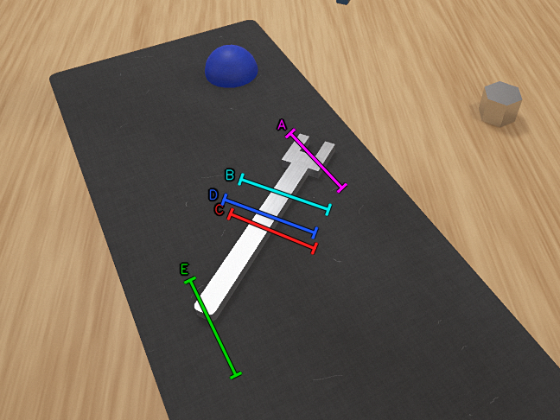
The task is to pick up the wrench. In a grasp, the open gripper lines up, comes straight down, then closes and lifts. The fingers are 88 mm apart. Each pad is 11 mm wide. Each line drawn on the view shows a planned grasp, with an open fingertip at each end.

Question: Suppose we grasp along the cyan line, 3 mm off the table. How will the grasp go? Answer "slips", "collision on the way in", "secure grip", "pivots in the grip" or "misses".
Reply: secure grip
